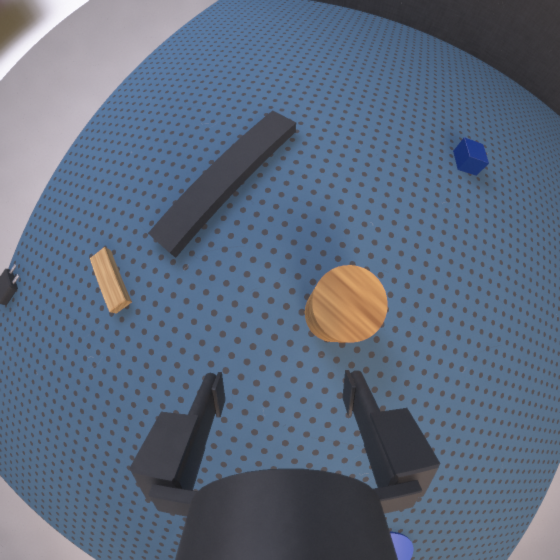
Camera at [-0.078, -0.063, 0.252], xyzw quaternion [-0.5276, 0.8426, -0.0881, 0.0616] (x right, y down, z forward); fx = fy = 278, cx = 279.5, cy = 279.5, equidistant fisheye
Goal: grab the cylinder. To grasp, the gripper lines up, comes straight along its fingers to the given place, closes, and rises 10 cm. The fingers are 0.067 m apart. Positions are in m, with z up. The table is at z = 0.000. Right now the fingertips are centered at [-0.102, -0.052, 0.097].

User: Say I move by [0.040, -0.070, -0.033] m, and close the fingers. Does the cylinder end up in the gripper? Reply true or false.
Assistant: true
